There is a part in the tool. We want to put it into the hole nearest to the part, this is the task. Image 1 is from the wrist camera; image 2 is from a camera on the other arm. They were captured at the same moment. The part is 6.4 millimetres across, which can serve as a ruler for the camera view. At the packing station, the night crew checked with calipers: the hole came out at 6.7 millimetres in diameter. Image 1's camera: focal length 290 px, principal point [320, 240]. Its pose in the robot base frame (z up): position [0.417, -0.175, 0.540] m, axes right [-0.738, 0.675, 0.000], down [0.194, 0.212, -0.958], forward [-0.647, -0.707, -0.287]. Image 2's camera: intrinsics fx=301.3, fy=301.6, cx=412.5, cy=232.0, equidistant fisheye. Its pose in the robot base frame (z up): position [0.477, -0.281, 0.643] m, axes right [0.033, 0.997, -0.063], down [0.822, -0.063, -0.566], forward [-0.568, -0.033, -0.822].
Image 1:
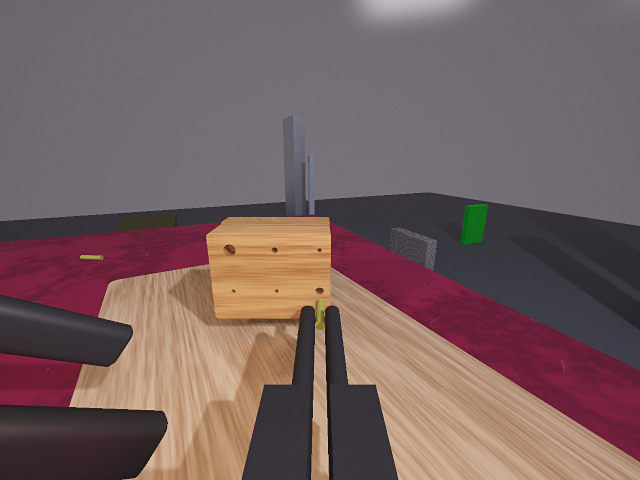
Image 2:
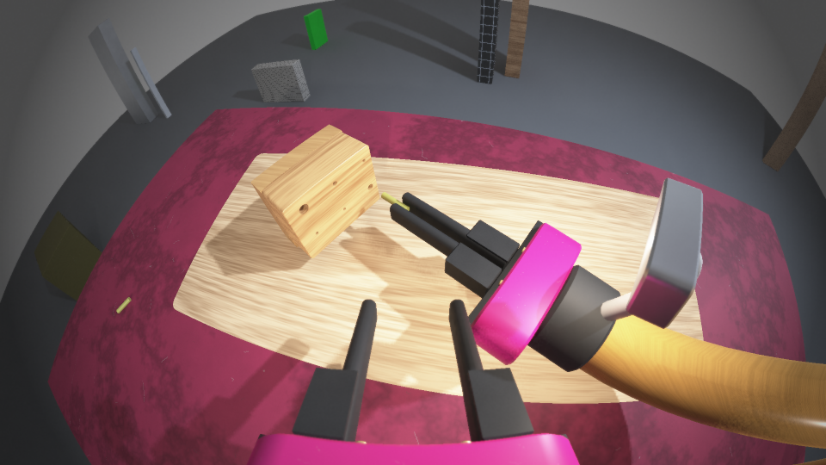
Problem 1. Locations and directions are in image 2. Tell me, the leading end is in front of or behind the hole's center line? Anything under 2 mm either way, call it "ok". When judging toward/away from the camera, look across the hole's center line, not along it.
ok
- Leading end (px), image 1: [319, 302]
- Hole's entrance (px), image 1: [319, 291]
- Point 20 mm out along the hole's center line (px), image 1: [319, 303]
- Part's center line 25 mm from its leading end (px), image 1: [319, 321]
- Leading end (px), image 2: [383, 195]
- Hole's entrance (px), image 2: [370, 187]
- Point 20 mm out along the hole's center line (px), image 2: [385, 196]
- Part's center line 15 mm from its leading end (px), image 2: [395, 202]
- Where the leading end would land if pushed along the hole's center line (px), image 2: [370, 187]
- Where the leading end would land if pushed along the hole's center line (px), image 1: [319, 291]
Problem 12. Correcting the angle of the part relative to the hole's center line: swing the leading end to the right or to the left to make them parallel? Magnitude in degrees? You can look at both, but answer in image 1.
0°
